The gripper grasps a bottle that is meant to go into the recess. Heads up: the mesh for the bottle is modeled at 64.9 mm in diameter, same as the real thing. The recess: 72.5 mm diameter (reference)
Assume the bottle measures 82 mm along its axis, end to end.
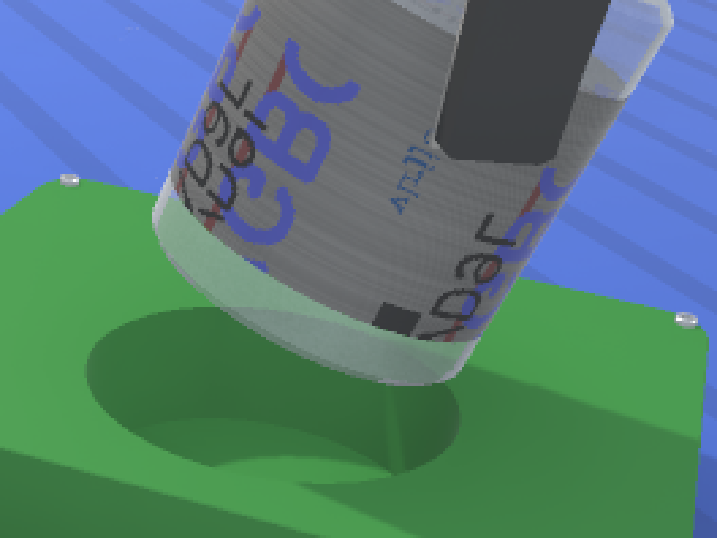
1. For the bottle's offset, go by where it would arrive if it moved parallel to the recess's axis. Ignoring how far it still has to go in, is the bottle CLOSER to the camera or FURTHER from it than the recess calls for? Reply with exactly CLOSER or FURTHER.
FURTHER

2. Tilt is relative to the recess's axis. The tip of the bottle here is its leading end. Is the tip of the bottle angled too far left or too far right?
Too far left

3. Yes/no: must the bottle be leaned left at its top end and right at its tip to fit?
yes

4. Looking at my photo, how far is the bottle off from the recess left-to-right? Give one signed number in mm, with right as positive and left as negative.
+2.9 mm

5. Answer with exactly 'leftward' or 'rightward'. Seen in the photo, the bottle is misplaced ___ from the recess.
rightward
